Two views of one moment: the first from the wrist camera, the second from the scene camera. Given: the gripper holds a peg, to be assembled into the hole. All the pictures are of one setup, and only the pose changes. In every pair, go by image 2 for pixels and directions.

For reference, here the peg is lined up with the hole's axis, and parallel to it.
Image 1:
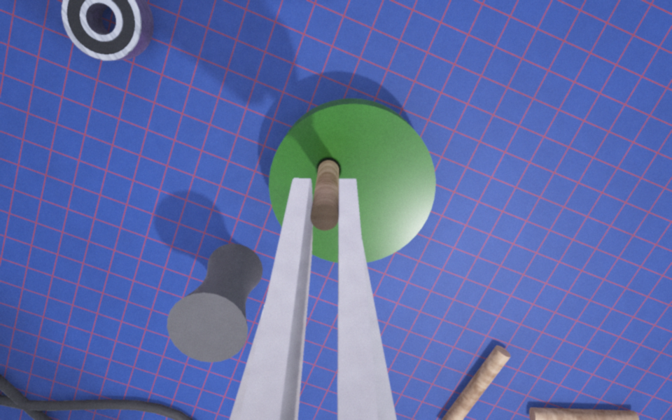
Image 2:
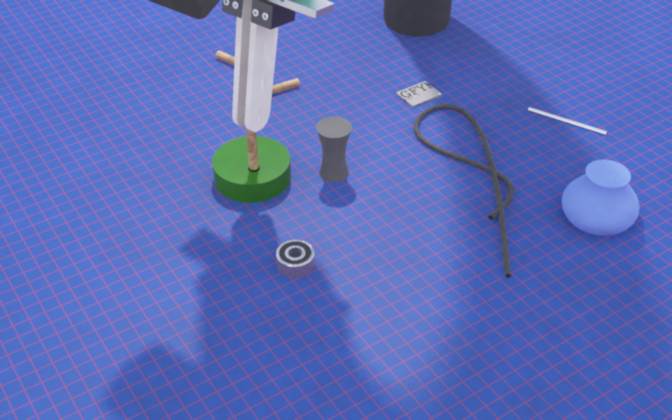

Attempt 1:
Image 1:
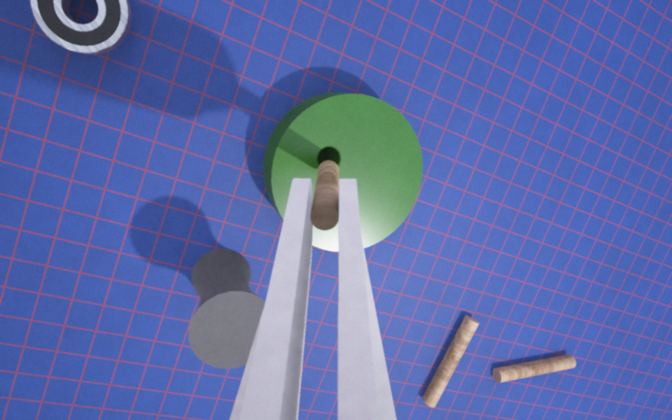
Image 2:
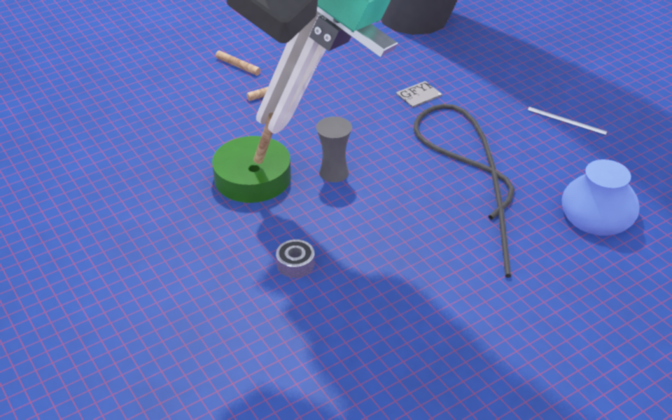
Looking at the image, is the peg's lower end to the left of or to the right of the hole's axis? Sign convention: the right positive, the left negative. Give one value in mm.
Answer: 3.6

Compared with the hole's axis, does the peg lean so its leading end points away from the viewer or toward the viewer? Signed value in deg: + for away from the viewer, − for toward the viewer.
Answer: 10

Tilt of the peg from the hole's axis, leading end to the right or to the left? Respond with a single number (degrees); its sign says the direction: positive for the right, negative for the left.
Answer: -16
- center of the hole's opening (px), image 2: [254, 168]
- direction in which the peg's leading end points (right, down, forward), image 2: [-0.29, 0.62, 0.73]

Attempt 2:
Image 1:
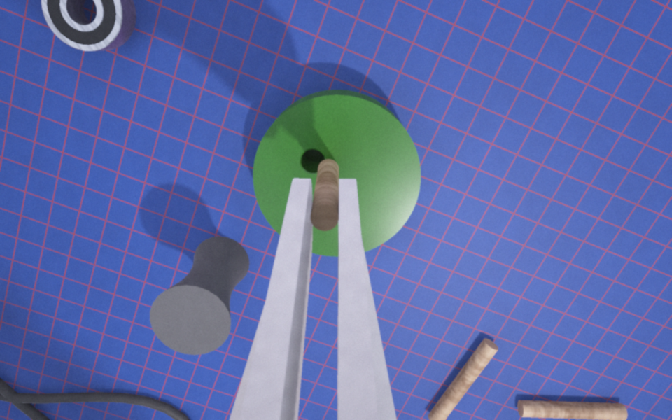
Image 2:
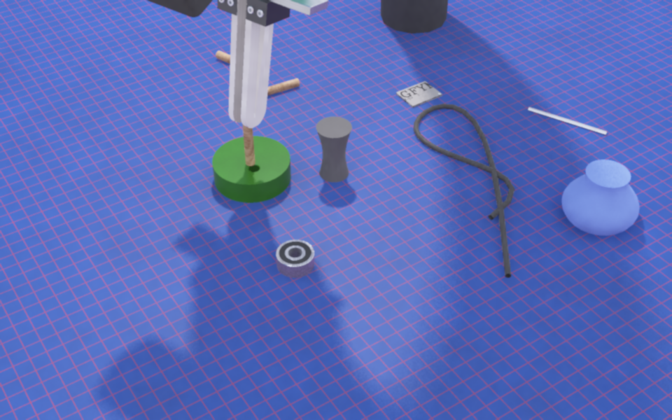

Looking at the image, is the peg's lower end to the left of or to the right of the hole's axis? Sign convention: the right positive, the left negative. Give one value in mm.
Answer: -2.4

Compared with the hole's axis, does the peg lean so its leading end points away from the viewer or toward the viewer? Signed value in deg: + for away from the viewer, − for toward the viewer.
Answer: 0

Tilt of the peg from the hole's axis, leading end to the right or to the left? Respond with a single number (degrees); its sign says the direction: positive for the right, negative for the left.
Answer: 0
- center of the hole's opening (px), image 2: [254, 168]
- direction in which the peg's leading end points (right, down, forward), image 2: [0.00, 0.74, 0.67]

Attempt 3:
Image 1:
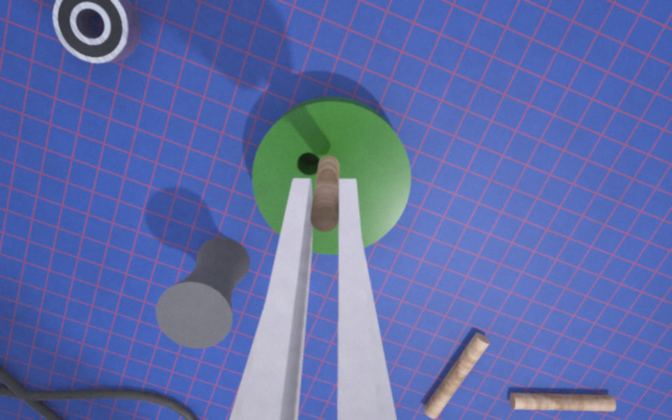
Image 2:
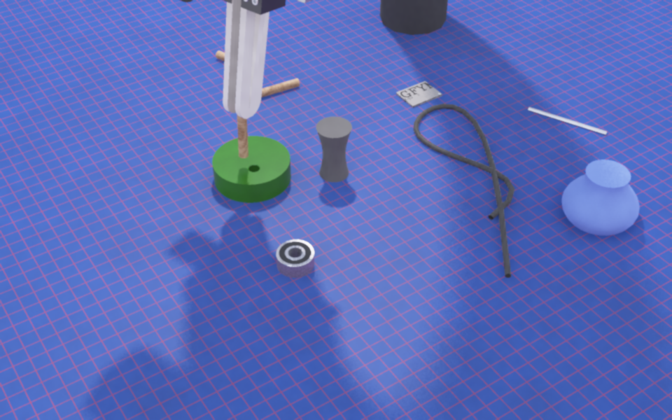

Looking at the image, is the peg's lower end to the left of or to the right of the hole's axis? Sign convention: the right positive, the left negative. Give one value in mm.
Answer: -7.0

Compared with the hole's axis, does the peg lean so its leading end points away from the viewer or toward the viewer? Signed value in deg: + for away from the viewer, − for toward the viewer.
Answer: -2

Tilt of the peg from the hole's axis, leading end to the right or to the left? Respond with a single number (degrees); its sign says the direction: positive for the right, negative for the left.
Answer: -2
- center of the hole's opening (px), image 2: [254, 168]
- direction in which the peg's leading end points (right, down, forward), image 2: [-0.03, 0.77, 0.64]
